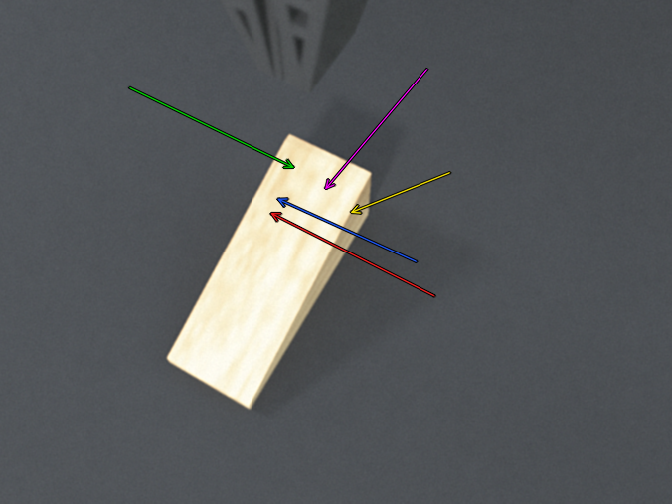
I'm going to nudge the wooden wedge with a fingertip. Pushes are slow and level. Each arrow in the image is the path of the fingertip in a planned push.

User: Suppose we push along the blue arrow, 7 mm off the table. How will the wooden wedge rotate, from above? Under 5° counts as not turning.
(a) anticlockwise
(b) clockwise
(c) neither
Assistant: a
